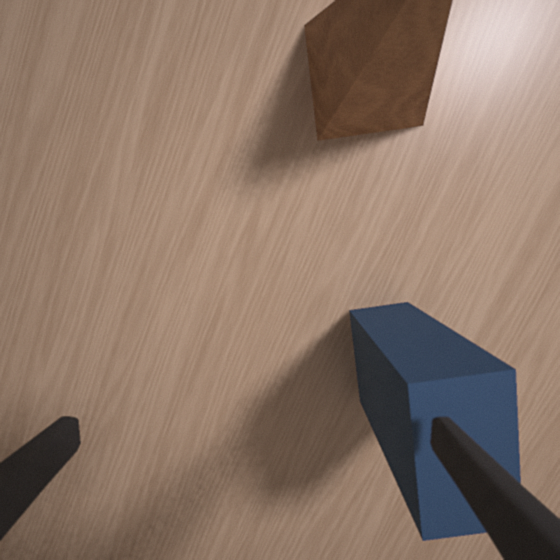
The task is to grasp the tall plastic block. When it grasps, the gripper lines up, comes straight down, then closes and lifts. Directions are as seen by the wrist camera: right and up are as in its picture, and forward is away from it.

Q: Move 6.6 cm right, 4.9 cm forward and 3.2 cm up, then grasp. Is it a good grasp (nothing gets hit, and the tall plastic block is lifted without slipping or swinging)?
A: No.

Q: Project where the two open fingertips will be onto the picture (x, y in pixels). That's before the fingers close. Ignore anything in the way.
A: (306, 304) and (542, 305)

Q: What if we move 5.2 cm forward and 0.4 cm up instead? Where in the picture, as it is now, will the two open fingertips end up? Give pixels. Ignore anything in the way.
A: (148, 371) and (379, 371)

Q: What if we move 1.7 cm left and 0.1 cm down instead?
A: (18, 433) and (369, 433)
